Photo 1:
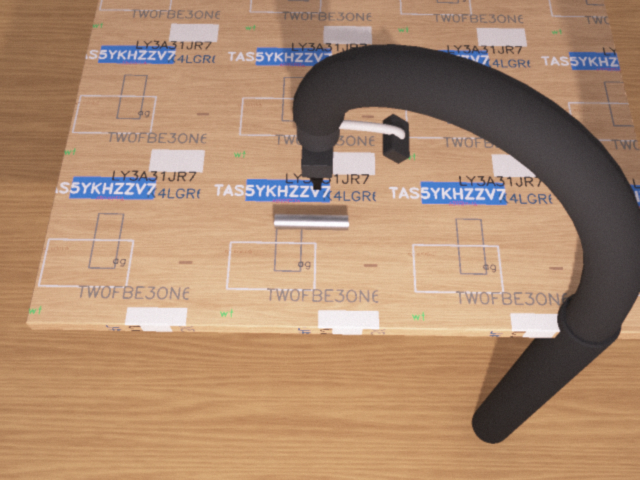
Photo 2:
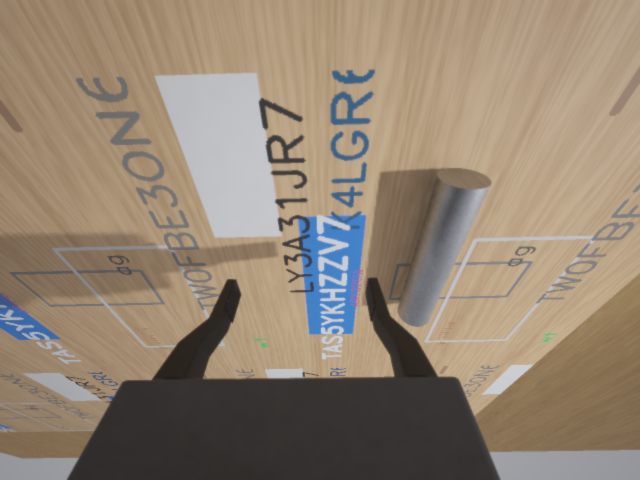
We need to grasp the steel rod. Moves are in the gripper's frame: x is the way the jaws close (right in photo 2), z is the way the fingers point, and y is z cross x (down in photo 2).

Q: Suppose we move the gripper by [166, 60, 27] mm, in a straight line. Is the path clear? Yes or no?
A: No

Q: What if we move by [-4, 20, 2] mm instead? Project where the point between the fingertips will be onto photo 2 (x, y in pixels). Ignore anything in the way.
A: [298, 304]

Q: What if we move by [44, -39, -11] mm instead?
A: [399, 244]

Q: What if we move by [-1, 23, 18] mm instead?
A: [304, 288]

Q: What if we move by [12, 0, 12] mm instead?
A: [323, 270]
